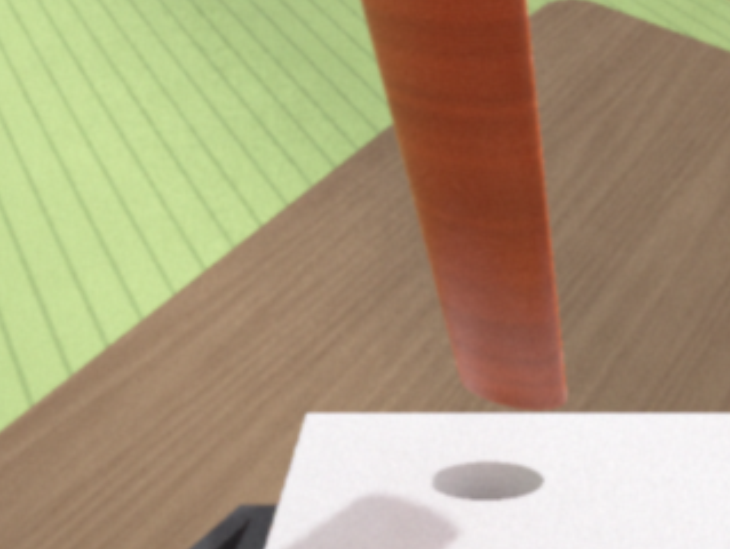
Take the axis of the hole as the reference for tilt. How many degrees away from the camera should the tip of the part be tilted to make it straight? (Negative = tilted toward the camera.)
-10°
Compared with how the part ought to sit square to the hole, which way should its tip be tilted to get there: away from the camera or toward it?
Toward it
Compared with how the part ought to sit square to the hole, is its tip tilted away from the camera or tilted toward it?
Away from the camera
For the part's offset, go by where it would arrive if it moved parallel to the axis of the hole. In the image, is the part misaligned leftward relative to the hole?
No
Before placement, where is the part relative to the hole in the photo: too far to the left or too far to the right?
It's too far to the right.
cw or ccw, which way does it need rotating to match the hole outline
ccw
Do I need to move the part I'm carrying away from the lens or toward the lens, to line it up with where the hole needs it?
I need to move it toward the lens.
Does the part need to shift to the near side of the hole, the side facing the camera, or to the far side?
near
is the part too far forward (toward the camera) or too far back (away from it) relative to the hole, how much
too far back, 2.9 mm
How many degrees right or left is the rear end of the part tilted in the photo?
5° left.
